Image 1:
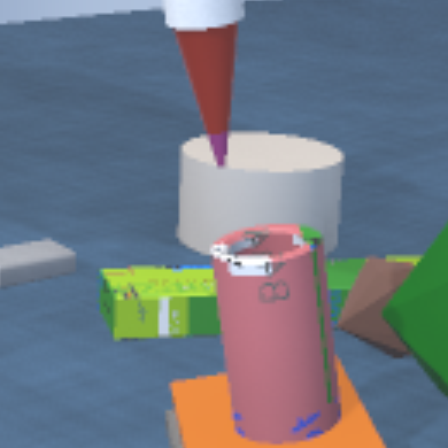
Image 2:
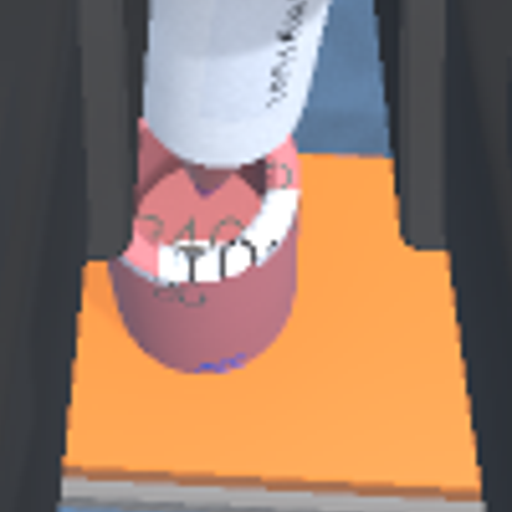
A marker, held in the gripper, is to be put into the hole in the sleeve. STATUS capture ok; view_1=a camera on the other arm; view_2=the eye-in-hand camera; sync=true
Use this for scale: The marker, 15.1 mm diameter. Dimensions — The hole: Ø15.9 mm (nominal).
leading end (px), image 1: [221, 166]
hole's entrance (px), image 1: [266, 241]
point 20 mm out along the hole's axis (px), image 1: [255, 146]
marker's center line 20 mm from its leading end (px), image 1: [210, 68]
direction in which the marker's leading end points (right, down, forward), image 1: [0.10, 0.95, 0.31]
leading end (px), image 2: [205, 190]
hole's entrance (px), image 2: [194, 174]
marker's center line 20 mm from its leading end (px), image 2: [215, 121]
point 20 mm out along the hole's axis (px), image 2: [188, 110]
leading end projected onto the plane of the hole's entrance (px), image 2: [210, 243]
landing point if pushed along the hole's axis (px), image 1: [232, 250]
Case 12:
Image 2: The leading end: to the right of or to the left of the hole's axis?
right
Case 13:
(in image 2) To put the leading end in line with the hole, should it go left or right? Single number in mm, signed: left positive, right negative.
0.9
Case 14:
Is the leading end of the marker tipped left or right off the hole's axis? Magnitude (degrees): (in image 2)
4° left
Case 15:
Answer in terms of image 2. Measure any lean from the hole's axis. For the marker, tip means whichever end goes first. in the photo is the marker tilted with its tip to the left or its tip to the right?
left
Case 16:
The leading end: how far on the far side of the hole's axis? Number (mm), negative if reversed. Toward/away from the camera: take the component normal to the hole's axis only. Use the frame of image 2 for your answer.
-7.5
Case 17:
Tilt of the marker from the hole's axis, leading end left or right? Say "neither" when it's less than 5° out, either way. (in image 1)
neither
